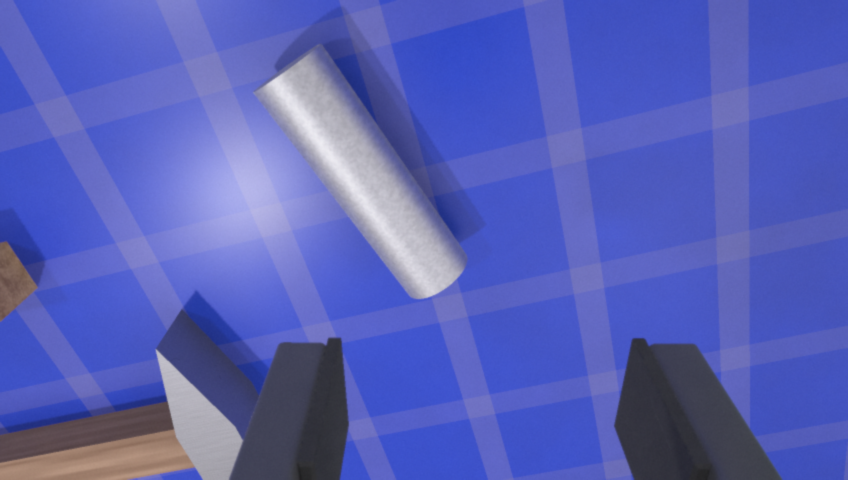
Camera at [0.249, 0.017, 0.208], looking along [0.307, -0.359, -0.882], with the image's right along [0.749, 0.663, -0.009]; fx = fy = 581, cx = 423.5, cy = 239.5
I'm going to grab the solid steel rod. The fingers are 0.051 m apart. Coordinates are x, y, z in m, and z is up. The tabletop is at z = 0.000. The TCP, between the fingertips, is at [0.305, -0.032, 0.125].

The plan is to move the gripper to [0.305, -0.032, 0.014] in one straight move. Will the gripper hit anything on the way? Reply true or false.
true
